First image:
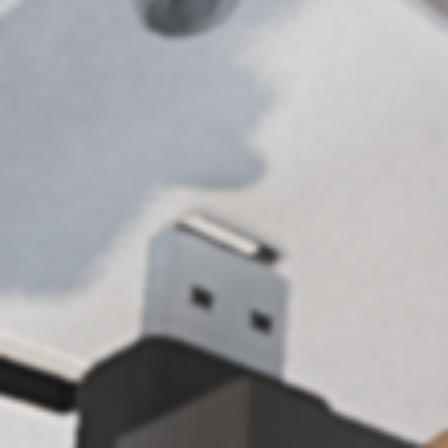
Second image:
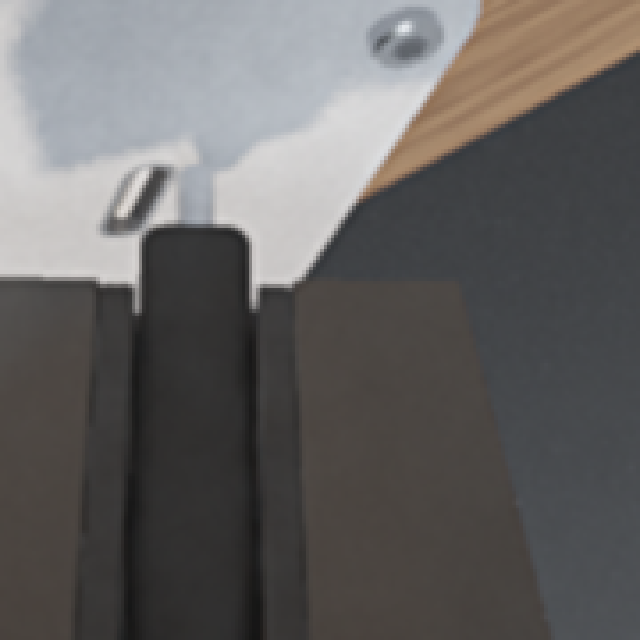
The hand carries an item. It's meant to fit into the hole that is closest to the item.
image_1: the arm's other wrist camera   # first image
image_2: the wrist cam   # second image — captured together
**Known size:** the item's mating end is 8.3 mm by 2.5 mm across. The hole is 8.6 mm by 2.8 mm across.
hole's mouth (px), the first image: [223, 246]
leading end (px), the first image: [221, 258]
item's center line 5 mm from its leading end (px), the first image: [213, 349]
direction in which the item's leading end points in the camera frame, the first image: [0.06, -0.93, 0.36]
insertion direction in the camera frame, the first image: [-0.30, -0.88, 0.37]
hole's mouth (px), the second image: [136, 201]
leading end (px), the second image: [195, 207]
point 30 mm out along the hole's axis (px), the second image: [248, 637]
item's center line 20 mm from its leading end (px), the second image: [193, 456]
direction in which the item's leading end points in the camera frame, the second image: [0.02, -0.60, 0.80]
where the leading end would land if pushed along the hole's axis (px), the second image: [183, 163]
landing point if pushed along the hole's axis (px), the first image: [201, 201]
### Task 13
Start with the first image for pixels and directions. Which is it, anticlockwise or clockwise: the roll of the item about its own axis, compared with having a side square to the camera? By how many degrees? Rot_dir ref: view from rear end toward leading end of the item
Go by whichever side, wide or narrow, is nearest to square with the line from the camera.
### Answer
35° clockwise
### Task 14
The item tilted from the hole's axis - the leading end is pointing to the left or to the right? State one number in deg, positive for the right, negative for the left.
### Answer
21
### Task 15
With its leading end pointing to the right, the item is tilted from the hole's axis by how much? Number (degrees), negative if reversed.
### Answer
21
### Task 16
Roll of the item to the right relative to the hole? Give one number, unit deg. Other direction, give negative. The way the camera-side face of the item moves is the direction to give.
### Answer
-17
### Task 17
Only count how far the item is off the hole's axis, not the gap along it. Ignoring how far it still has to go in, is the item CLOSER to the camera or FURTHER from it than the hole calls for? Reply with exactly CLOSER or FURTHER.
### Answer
CLOSER
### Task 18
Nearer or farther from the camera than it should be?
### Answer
nearer
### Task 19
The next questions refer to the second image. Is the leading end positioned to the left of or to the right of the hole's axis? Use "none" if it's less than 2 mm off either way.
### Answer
right
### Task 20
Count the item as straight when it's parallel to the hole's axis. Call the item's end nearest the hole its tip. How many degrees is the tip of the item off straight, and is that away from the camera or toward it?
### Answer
17°, away from the camera
